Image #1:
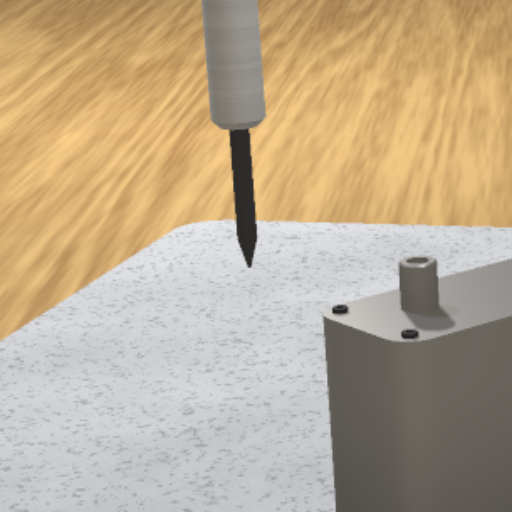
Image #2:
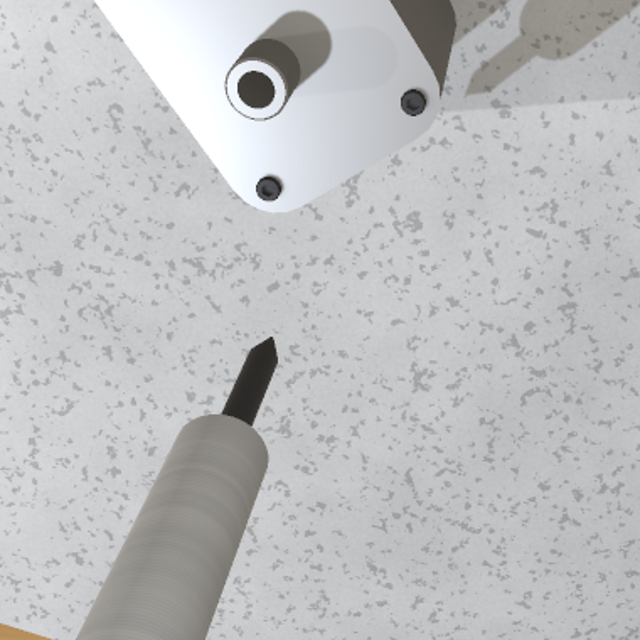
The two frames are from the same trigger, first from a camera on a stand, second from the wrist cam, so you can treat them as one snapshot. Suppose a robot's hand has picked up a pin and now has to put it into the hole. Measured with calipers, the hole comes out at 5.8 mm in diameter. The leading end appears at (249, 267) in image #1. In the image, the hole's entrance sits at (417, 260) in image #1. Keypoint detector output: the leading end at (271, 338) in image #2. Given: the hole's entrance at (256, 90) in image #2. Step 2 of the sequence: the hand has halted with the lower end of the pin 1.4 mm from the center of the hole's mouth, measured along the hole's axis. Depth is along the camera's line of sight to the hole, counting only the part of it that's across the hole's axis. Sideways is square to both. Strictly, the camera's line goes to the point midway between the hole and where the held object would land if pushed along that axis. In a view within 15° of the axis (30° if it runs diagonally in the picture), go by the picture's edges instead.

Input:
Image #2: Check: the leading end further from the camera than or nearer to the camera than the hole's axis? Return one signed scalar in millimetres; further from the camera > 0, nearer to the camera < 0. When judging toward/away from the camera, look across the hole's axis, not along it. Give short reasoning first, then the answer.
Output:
Image #2: leading end at (271, 338), hole at (256, 90)
Image #1: leading end at (249, 267), hole at (417, 260)
Let g be the gap along the axis, d the offset away from image #2's camera, and s the offset to the right in image #2
s ≈ 19.6 mm
In image #2 it looks 32.4 mm out along the axis: 0.33 g + 0.93 d - 0.14 s = 32.4
In image #1 it looks 0.7 mm out along the axis: 0.96 g + 0.11 d - 0.25 s = 0.7
Solving: g = 1.6 mm, d = 37.2 mm
Answer: 37.2
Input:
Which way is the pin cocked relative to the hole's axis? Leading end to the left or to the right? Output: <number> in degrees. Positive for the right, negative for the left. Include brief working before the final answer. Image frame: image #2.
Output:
Leading end at (271, 338)
50 mm back along its center line: (201, 501)
If it were straight, that would be at (206, 501)
The difference has a component of 4.5 px to the left
At about 7.52 px/mm, that's 4.5 / 7.52 = 0.6 mm
Its back end leans asin(0.6 / 50) = 1° that way, so its leading end points to the right
Answer: 1
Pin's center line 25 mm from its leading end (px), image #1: (242, 169)
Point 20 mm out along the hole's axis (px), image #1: (413, 183)
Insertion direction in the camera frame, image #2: [-0.01, -0.51, 0.86]
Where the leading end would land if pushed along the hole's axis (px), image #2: (273, 335)
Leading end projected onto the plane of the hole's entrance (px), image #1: (249, 272)
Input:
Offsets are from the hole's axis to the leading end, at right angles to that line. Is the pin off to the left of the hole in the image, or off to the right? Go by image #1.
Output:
It's off to the left.
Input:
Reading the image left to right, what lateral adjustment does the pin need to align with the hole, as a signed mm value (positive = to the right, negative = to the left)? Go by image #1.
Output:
+42.0 mm
